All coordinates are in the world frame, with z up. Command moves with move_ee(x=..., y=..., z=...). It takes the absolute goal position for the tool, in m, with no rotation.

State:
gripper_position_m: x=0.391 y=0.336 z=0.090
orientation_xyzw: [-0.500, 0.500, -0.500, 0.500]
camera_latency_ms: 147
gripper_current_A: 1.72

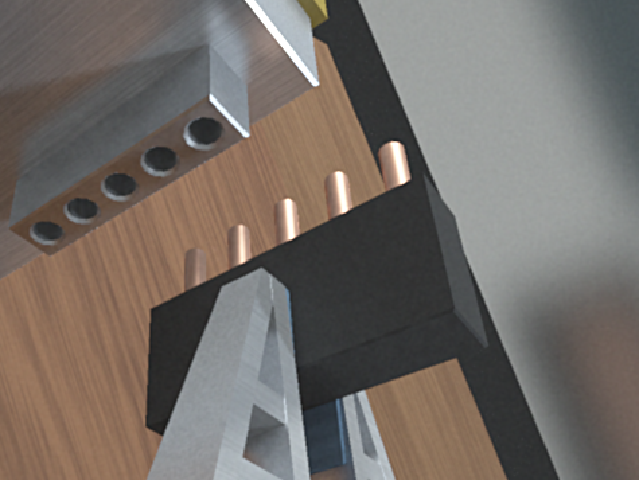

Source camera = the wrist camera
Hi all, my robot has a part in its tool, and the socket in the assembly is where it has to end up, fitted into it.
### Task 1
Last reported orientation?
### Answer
[-0.500, 0.500, -0.500, 0.500]
